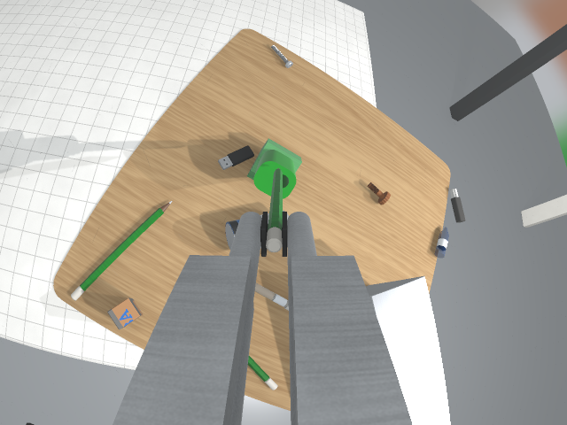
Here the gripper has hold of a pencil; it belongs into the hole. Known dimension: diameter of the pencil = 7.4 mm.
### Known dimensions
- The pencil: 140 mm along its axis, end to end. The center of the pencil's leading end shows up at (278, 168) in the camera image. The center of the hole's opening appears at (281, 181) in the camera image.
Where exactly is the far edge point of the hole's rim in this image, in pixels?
(281, 188)
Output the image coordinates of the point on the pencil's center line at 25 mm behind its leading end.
(278, 176)
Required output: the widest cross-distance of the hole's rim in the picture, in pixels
14
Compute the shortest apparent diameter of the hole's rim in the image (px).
14
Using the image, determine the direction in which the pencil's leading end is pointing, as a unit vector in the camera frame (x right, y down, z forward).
[0.00, -0.40, 0.92]
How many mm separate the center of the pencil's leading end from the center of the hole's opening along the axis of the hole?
Hard to tell at this size: probably 0 to 28 mm. A closer look would help.
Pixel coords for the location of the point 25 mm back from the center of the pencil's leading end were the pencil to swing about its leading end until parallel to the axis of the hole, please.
(278, 176)
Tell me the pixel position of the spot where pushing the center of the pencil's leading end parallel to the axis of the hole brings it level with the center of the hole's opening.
(278, 166)
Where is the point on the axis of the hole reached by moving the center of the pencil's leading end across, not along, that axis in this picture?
(281, 183)
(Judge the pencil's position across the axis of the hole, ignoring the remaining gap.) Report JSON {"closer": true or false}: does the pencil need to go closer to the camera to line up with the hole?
{"closer": false}
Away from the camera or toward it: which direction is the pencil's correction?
Away from the camera.
